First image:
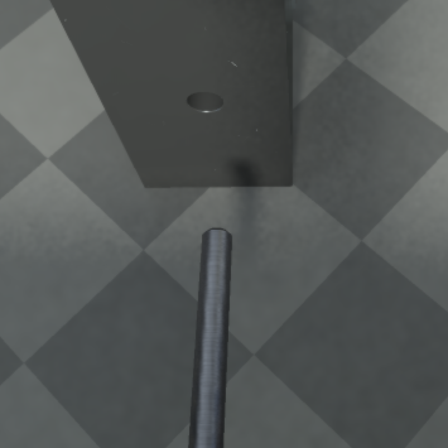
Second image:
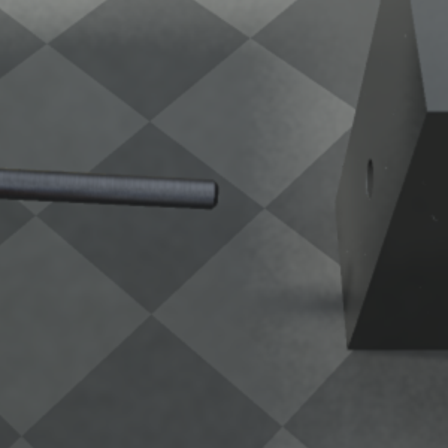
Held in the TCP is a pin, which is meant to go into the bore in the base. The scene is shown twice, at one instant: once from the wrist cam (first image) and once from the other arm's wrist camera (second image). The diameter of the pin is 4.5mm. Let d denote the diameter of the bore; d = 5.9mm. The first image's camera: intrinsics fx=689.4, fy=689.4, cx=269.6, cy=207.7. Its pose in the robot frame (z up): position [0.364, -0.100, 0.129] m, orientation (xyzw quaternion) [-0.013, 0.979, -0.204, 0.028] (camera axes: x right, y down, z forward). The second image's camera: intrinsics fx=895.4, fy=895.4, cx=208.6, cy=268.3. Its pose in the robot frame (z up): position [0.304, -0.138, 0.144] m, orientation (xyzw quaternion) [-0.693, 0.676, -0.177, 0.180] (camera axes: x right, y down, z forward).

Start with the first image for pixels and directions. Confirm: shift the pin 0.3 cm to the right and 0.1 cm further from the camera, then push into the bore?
No. That move goes the wrong way. Tilt the pin's rear end 6° further from the camera, pivoting on its tip. Move the pin 0.3 cm to the left and 0.1 cm further from the camera. Then slide it straight in.
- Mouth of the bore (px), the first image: (205, 102)
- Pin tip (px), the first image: (217, 232)
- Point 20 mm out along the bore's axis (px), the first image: (198, 214)
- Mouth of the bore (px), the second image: (369, 178)
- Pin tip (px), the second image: (217, 194)
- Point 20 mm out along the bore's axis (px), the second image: (236, 178)
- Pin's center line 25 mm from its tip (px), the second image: (47, 186)
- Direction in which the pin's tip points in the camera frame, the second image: [0.99, 0.04, 0.09]
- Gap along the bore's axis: 2.3 cm
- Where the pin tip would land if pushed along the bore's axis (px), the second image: (371, 194)
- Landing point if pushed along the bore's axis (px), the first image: (223, 101)
